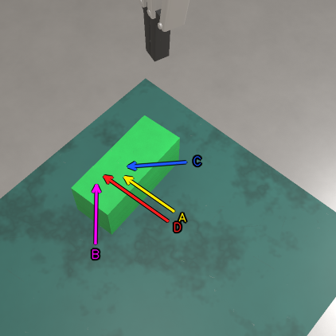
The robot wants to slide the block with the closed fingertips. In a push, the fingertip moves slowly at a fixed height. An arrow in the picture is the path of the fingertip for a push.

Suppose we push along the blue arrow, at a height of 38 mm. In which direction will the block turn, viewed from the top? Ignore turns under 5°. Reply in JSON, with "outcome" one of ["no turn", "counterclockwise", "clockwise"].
{"outcome": "counterclockwise"}
